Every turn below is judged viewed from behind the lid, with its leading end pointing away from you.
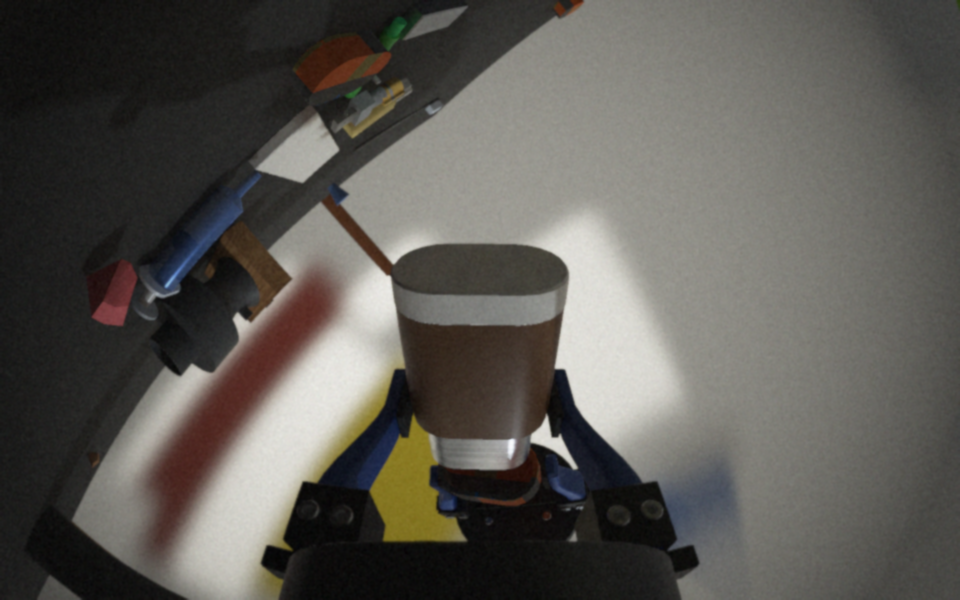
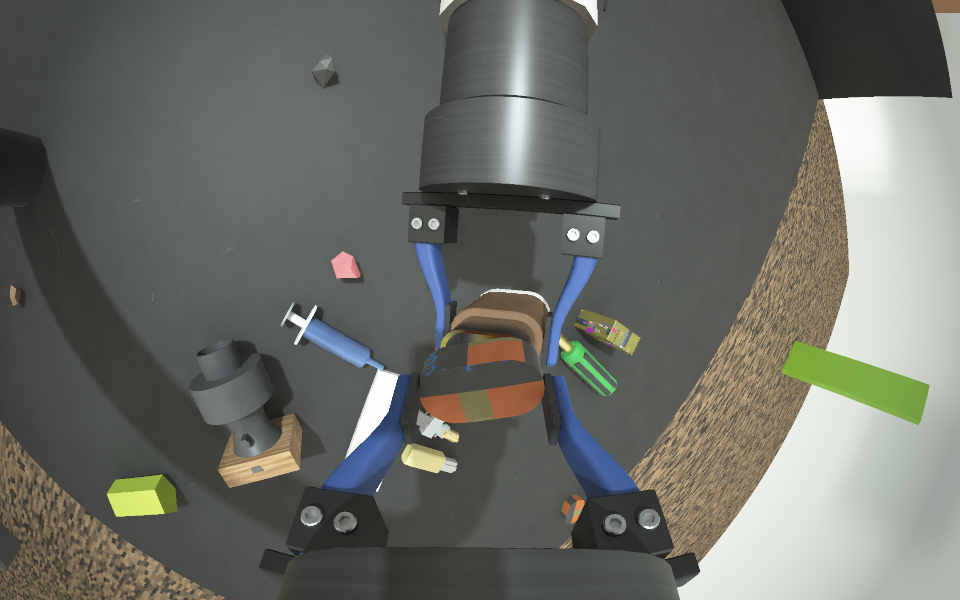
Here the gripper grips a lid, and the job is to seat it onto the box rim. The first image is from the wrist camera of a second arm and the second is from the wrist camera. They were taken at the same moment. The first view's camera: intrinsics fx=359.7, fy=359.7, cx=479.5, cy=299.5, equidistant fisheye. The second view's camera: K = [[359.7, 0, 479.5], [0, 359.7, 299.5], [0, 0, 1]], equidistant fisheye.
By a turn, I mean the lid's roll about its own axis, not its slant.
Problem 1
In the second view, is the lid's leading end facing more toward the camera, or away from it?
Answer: away
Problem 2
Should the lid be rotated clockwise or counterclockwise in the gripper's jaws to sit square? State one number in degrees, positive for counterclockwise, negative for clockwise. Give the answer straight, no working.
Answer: -12
